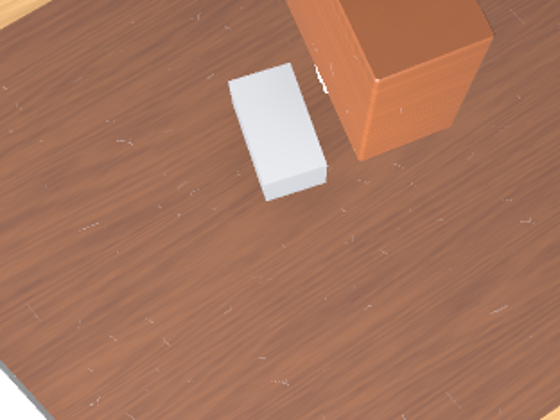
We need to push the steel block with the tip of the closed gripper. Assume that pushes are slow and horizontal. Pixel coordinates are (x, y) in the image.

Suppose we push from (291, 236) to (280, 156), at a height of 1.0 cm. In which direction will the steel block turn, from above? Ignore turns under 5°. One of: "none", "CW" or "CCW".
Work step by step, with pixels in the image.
In the image, it goes mostly up.
The center of mass is at (277, 133).
The push's line passes through the center of mass.
Pushing up, through the center of mass, slides it with almost no turn.
Answer: none
